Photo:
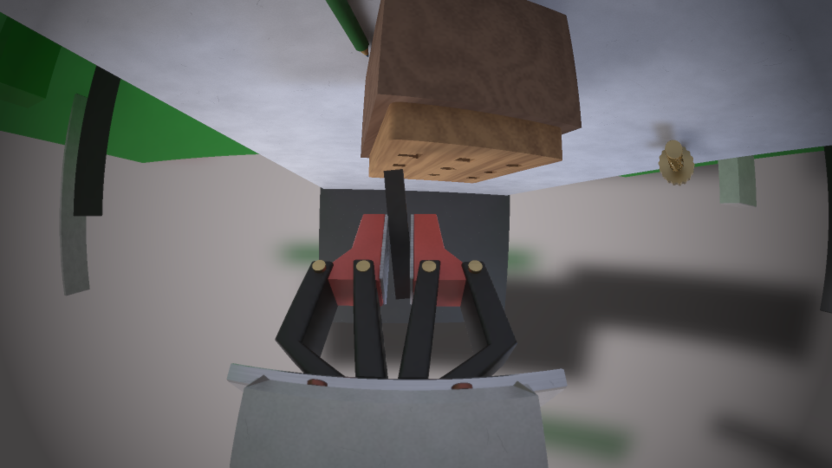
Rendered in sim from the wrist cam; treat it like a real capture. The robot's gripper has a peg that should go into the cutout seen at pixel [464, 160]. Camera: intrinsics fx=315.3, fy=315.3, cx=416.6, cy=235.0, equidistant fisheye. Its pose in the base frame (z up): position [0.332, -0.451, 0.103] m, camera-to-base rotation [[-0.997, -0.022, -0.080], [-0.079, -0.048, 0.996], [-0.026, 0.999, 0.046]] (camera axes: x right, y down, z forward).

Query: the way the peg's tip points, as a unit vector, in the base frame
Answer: [0.12, -0.03, -0.99]
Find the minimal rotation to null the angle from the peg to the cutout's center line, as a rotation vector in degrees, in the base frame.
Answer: [2, 7, 0]
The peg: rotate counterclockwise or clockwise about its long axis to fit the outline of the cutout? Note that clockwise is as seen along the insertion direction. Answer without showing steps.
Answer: Clockwise
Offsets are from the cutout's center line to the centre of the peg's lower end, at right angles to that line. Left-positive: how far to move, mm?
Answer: -30 mm
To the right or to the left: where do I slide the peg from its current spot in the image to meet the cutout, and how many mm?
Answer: To the right, 30 mm
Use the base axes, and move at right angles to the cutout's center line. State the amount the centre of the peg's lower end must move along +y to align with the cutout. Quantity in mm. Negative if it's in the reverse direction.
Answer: +14
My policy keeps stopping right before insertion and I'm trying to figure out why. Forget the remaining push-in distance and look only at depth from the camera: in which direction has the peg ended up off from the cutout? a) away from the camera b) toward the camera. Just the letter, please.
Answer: b
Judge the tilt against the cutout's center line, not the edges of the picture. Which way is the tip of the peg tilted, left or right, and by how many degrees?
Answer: Left, 6 degrees
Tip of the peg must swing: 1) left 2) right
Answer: 2
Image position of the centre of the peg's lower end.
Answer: x=393, y=170
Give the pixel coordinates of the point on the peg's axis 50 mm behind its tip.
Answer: x=405, y=293
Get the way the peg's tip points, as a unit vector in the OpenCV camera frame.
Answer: [-0.09, -0.99, -0.09]
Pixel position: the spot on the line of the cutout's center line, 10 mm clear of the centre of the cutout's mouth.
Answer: x=464, y=181
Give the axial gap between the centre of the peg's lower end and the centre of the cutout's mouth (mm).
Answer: 9 mm
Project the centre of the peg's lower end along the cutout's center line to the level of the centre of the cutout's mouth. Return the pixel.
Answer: x=394, y=150
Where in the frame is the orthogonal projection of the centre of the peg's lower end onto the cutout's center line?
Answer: x=464, y=178
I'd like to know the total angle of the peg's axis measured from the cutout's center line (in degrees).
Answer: 7 deg
